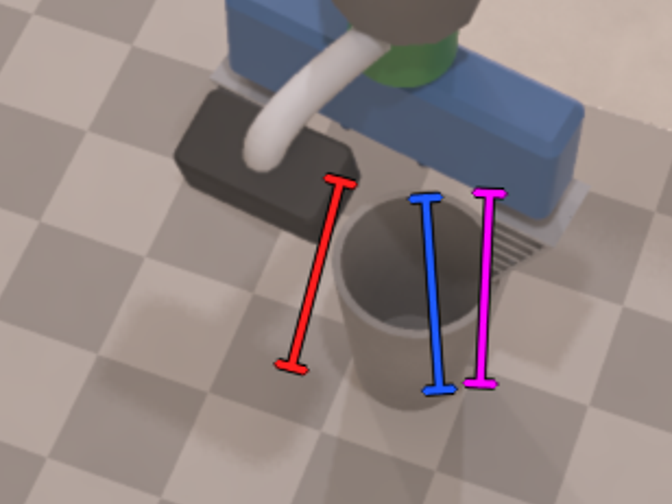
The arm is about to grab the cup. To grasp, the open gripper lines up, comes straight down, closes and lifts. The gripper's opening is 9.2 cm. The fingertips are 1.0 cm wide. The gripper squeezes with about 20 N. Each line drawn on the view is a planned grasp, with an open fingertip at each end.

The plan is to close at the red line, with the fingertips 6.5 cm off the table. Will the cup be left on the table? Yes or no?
Yes
